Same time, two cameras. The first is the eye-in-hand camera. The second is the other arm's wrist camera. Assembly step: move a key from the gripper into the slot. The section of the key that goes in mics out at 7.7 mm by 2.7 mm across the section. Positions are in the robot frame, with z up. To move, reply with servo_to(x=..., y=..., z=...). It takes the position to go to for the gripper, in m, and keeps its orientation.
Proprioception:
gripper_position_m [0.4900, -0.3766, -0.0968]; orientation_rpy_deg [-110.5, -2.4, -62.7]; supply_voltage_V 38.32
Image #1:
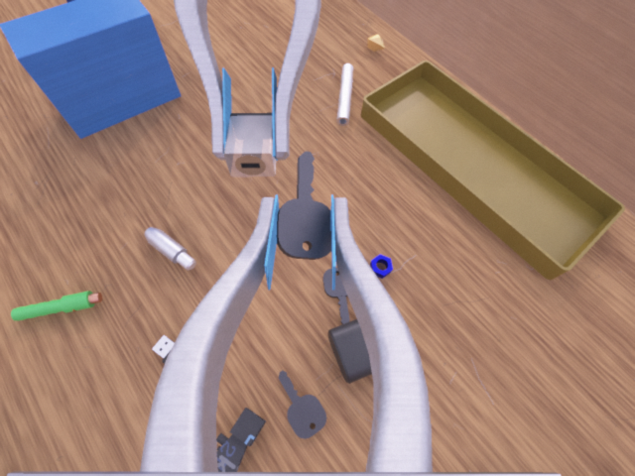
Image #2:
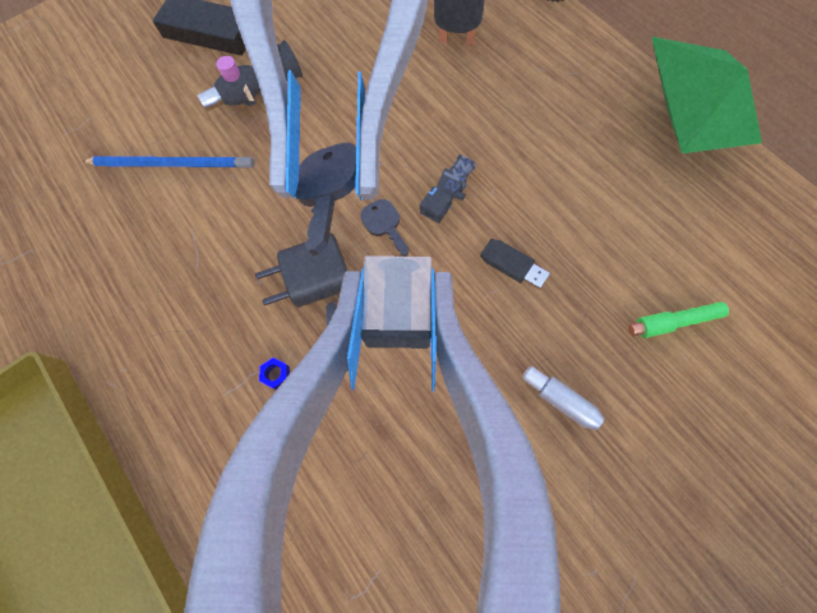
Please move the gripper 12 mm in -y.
servo_to(x=0.4900, y=-0.3886, z=-0.0968)
